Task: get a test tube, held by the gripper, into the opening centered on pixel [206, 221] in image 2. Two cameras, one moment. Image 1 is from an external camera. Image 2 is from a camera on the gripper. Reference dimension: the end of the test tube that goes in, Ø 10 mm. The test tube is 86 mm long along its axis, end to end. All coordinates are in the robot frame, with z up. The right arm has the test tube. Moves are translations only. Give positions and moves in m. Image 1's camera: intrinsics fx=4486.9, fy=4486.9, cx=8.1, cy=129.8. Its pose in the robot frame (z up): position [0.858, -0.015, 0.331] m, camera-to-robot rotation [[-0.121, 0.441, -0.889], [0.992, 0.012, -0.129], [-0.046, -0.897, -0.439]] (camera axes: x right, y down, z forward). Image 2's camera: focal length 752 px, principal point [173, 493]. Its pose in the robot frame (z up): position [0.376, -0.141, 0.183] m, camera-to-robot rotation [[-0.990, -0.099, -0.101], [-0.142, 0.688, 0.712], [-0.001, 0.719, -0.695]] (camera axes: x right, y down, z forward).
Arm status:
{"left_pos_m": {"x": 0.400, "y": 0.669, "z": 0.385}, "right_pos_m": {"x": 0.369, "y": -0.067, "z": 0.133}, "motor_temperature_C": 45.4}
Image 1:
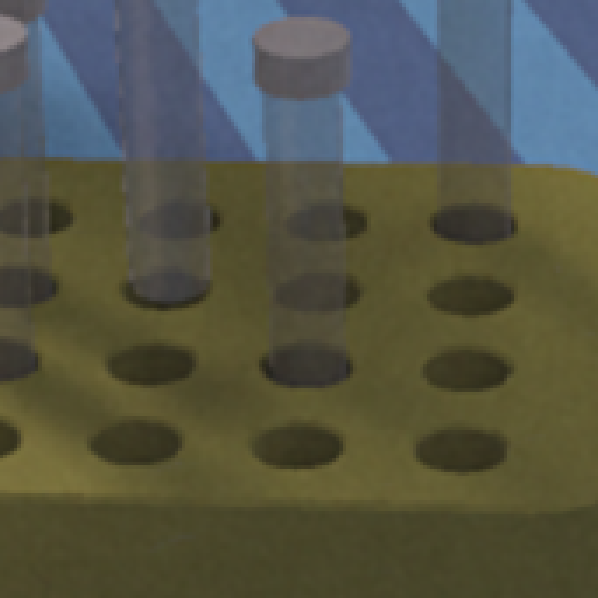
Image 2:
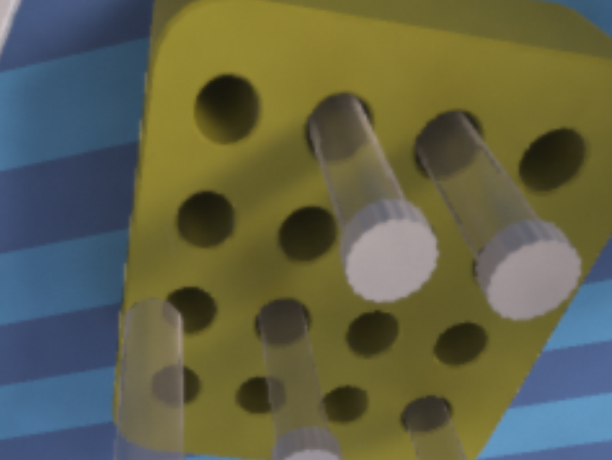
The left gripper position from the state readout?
{"x": 0.400, "y": 0.669, "z": 0.385}

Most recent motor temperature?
45.4 C

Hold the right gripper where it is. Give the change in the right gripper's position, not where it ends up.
{"x": 0.000, "y": 0.000, "z": 0.000}

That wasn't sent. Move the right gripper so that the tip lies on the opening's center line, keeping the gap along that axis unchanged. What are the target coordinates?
{"x": 0.360, "y": -0.073, "z": 0.133}
